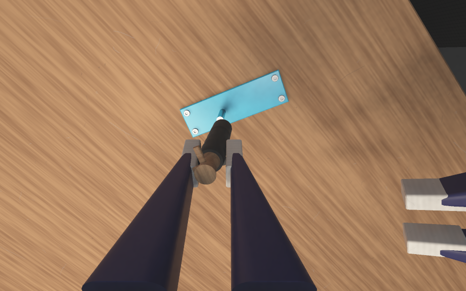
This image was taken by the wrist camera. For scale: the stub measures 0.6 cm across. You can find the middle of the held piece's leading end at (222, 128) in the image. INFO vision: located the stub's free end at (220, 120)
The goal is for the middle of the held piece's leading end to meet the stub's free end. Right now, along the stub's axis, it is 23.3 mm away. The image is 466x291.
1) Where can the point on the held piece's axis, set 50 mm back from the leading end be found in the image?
(212, 155)
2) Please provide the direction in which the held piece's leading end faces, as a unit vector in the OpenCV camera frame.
[0.08, -0.36, 0.93]
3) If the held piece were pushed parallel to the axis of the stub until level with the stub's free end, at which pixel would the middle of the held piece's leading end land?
(224, 120)
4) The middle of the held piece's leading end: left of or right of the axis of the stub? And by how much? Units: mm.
Right, 3 mm
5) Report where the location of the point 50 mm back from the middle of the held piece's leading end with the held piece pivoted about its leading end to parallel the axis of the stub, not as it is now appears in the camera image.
(215, 154)
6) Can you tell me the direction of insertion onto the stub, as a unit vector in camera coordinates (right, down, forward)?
[0.05, -0.36, 0.93]
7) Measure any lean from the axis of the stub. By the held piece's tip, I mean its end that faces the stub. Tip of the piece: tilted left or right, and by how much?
Right by 2°
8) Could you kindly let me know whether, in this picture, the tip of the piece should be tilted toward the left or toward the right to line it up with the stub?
The tip should be tilted toward the left.
